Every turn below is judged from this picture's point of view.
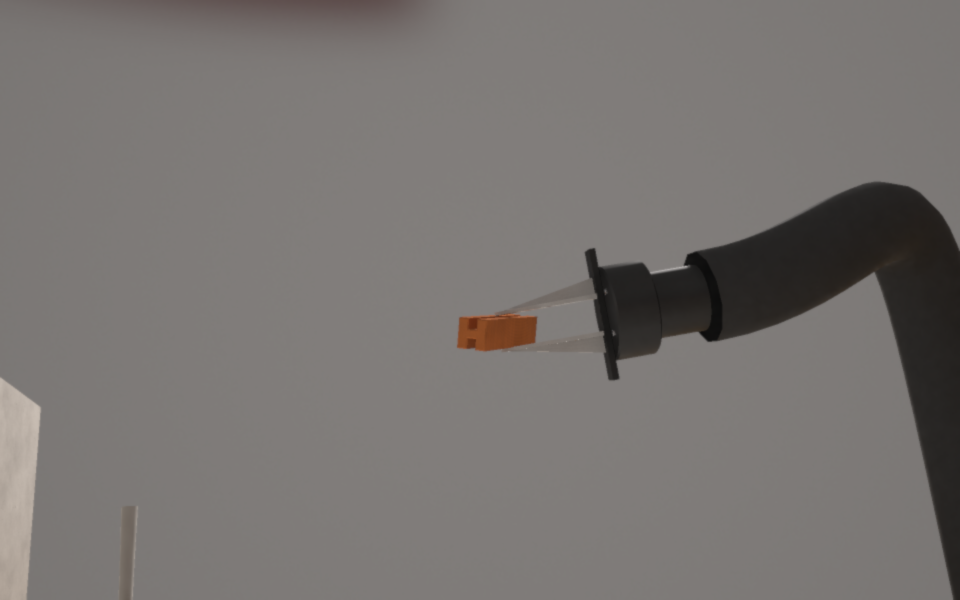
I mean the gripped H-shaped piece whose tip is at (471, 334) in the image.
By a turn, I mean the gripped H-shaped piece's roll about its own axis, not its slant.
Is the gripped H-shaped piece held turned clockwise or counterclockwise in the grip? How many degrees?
Clockwise, 16.0°
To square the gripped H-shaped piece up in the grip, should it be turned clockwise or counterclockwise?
Counterclockwise
